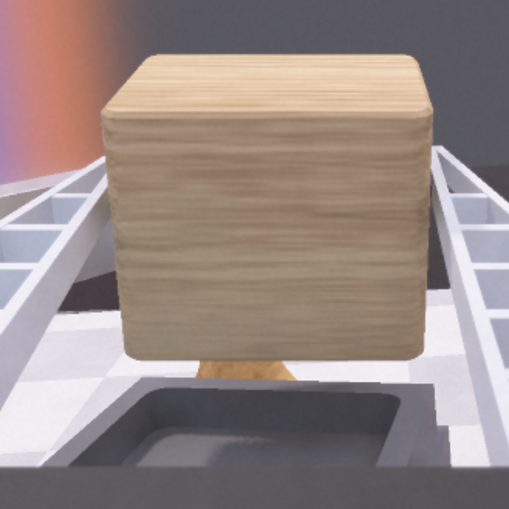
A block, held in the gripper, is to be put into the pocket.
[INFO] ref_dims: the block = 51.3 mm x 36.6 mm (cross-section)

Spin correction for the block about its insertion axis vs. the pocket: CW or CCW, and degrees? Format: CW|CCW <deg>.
CW 13.4
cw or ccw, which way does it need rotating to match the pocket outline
cw
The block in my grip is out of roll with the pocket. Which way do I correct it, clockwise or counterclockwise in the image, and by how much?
Clockwise, by 13.4°.
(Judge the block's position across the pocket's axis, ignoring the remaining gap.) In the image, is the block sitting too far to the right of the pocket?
Yes
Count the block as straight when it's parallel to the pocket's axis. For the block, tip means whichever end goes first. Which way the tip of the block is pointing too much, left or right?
It points too much to the left.
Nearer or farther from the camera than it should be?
farther
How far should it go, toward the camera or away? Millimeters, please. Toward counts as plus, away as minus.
+12 mm
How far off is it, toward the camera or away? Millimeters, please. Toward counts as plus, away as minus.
-12 mm
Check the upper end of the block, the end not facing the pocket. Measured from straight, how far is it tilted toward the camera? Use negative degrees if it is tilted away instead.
13.2°
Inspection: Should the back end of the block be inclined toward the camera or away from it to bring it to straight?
The back end should be inclined 13.2° away from the camera.
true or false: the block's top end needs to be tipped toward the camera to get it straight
false
